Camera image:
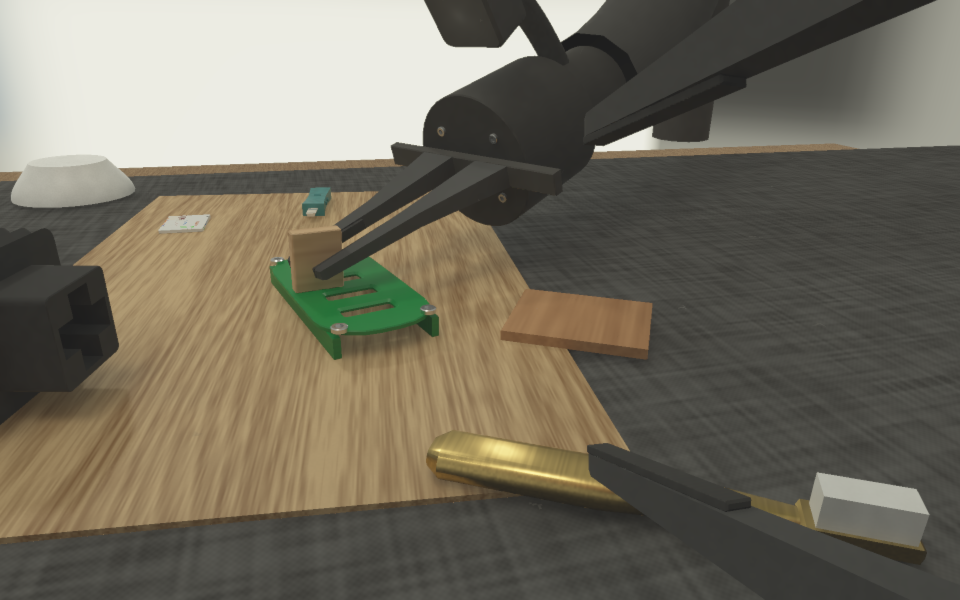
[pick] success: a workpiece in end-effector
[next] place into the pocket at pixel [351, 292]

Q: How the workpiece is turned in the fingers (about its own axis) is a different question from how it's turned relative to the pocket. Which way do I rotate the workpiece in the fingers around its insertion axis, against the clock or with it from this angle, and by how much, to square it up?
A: Against the clock, 21°
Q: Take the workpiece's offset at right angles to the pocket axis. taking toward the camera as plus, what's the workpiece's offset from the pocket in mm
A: -7 mm
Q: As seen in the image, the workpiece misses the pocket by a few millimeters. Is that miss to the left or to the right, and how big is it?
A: To the left, 13 mm
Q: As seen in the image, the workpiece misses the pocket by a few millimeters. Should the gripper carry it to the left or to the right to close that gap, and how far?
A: To the right, 13 mm
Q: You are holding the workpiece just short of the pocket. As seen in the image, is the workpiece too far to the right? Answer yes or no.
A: No
